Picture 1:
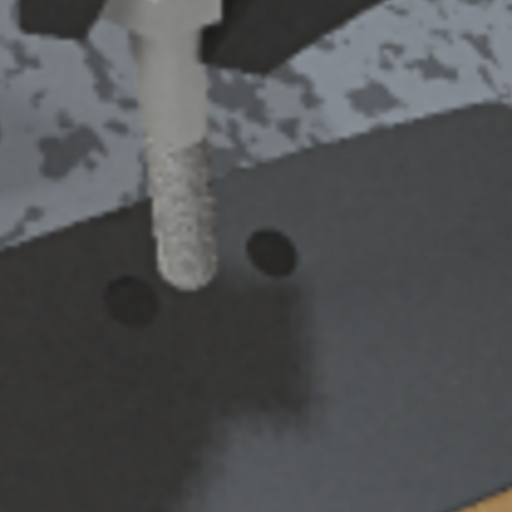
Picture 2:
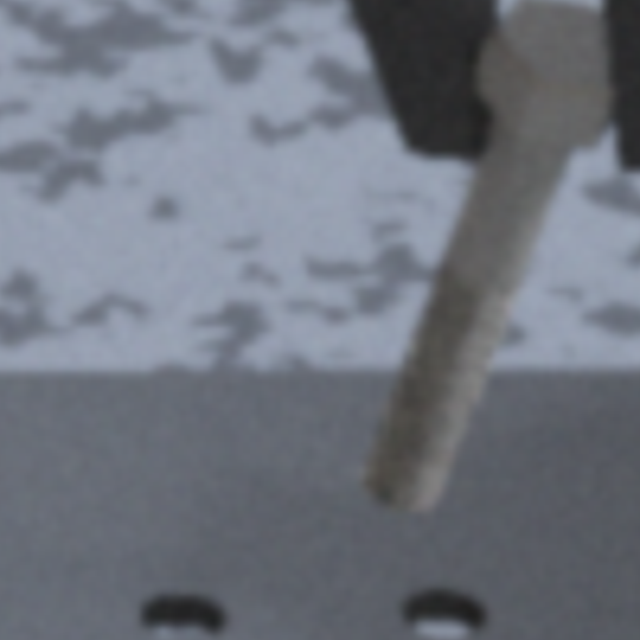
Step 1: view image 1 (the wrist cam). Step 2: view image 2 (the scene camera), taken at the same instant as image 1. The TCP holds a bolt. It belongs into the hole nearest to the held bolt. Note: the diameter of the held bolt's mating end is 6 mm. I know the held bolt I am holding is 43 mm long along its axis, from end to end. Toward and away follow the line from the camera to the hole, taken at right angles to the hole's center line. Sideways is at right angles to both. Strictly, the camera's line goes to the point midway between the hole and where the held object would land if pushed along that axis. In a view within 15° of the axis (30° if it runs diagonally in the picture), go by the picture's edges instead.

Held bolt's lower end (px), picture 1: (187, 266)
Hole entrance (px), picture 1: (132, 301)
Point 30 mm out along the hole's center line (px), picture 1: (196, 170)
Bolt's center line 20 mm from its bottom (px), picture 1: (177, 142)
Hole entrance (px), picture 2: (443, 612)
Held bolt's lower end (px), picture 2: (399, 485)
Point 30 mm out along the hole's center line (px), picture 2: (473, 246)
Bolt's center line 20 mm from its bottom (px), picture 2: (475, 286)
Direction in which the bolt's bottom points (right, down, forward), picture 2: [-0.33, 0.57, 0.75]
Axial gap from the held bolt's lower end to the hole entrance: 9.9 mm
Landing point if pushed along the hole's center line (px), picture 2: (390, 602)
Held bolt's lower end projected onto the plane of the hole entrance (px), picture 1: (166, 302)

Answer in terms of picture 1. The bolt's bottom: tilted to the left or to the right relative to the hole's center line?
Right

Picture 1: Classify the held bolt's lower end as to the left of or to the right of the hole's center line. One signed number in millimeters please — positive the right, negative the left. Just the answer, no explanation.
+3.4

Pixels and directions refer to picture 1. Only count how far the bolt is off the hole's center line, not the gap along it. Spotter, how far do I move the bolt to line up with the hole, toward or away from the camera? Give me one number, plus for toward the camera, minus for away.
+2.1 mm

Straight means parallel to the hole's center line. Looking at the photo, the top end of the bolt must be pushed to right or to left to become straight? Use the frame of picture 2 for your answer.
left

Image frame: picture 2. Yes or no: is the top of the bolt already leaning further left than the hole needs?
no

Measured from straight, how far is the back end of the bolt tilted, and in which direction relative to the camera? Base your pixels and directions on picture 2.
13°, toward the camera
